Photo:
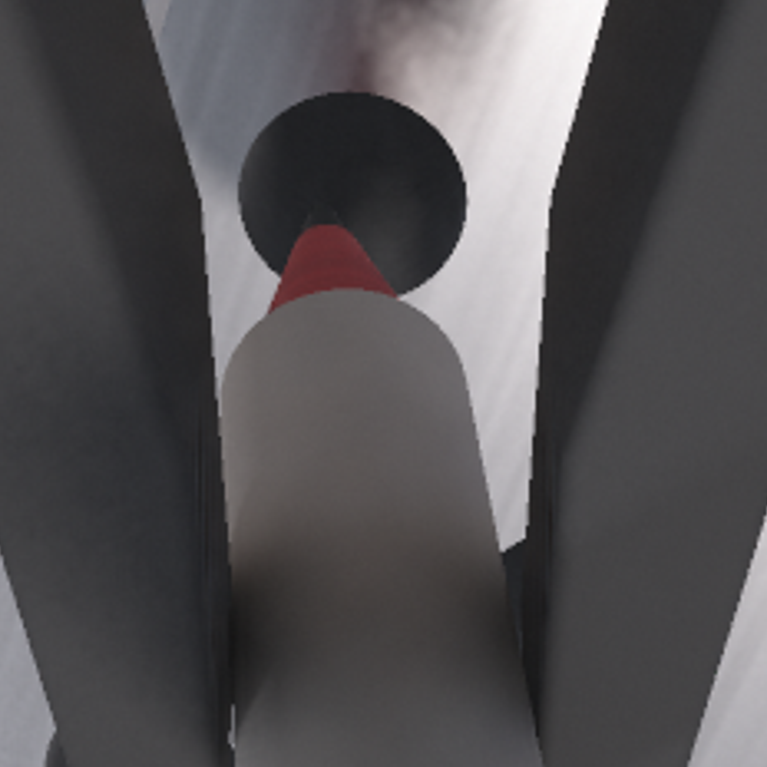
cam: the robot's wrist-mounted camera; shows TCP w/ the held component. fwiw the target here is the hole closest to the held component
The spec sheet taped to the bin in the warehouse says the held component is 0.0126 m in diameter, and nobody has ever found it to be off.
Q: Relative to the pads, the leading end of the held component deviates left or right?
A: left
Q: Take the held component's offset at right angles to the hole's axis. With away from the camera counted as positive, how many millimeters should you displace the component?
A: -1 mm
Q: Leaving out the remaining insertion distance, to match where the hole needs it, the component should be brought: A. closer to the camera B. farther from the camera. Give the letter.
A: A
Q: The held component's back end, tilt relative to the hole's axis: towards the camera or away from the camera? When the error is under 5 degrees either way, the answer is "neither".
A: neither
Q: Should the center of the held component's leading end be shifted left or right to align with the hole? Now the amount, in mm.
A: right, 2 mm
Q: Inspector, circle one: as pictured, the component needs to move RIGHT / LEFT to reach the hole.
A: Right
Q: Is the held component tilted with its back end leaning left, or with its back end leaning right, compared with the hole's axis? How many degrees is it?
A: right, 8 degrees
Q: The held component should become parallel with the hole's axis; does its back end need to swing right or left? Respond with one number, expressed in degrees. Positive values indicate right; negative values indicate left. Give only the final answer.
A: -8
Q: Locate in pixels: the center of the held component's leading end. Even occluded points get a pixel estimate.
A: (321, 212)
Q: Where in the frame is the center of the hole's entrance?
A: (352, 200)
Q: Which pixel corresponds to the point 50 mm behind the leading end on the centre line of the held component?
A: (378, 694)
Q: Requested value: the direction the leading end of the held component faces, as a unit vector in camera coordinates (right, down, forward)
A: [-0.05, -0.57, 0.82]
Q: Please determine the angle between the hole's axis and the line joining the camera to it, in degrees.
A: 25 degrees
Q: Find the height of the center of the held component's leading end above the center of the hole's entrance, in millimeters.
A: 0 mm
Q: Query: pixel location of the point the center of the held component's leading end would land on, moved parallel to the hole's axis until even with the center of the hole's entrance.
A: (321, 210)
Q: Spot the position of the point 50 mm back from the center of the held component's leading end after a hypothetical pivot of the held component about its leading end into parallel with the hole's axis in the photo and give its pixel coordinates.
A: (209, 708)
